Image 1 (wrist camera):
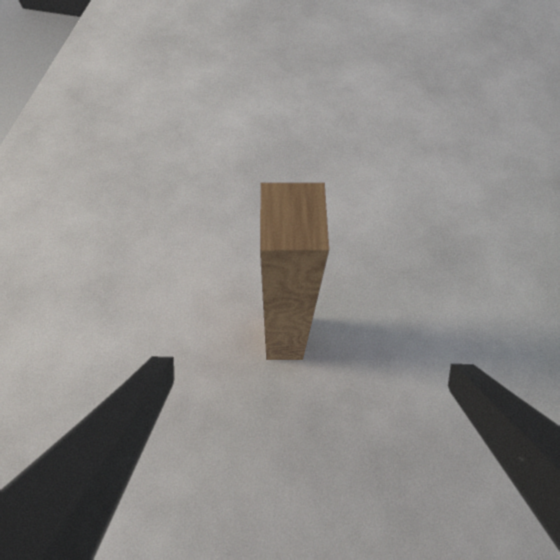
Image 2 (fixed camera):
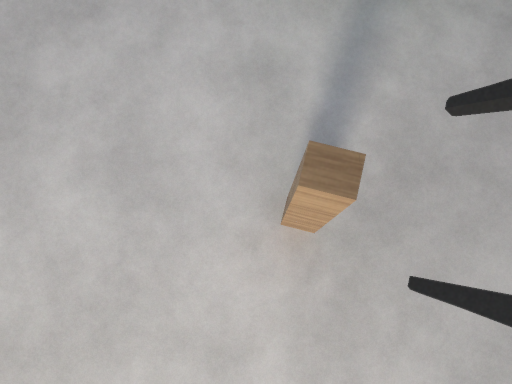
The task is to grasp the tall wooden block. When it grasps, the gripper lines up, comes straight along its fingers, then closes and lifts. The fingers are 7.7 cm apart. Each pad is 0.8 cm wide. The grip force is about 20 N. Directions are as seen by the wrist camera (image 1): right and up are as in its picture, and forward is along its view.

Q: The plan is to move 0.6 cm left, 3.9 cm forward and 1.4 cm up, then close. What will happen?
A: The fingers miss it, and close on air.

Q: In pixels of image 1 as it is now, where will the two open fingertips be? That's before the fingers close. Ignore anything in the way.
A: [183, 307] and [390, 312]

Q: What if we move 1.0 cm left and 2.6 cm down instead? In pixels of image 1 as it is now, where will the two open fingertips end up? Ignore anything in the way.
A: [137, 460] and [411, 467]

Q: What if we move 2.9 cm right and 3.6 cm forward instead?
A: [277, 347] and [488, 352]

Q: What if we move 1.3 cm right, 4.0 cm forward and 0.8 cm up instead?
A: [234, 325] and [441, 330]

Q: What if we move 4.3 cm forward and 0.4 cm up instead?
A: [202, 333] and [404, 338]
